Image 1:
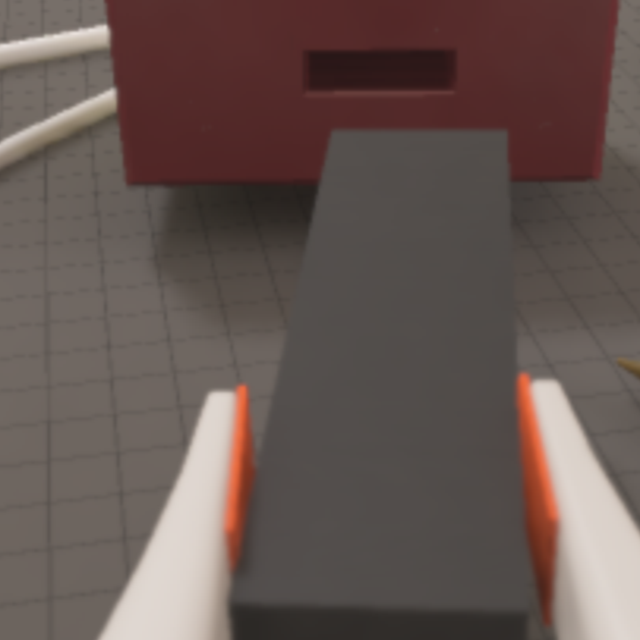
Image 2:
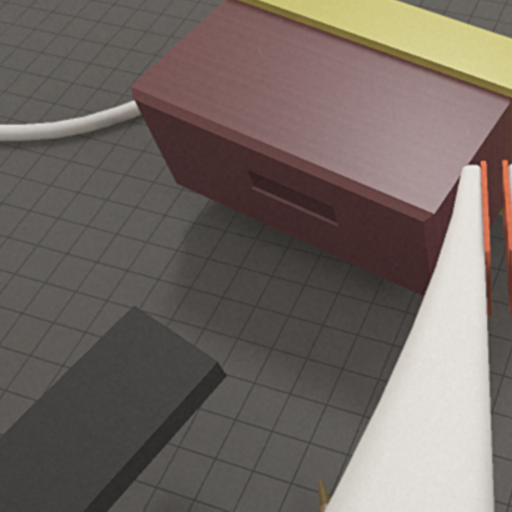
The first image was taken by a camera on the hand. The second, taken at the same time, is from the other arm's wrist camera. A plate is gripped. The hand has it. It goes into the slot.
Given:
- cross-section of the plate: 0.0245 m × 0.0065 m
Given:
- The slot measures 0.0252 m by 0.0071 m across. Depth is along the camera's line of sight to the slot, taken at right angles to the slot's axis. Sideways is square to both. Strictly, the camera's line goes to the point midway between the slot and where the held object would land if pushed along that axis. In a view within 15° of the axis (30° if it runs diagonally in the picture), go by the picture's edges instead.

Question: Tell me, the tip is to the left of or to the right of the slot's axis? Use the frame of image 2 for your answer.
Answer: Right

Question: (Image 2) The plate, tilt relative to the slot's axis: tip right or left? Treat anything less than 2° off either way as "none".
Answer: Right

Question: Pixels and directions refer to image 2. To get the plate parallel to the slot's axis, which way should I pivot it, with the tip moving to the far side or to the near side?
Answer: Far side

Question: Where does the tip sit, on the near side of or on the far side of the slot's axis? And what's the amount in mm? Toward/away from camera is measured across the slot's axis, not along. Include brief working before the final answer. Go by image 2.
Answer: Image 2: tip at (180, 339), slot at (290, 197)
Image 1: tip at (419, 151), slot at (379, 72)
Let g be the gap along the axis, d the offset away from image 2's camera, and s the offset to the right in image 2
s ≈ 1.2 mm
In image 2 it looks 36.8 mm out along the axis: 0.91 g + 0.41 d = 36.8
In image 1 it looks 4.5 mm across the axis (right is positive): -0.61 d + 0.8 s = 4.5
Solving: g = 43.1 mm, d = -5.8 mm
Final answer: Near side, 5.8 mm
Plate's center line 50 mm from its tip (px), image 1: (402, 338)
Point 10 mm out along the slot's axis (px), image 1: (381, 94)
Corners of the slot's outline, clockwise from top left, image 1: (305, 53), (454, 51), (452, 91), (306, 93)
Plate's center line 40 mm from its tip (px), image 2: (18, 510)
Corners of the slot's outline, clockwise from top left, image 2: (245, 170), (331, 207), (336, 224), (252, 187)
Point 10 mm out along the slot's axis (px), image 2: (265, 227)
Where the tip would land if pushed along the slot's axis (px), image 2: (301, 192)
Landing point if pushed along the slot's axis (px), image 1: (404, 47)
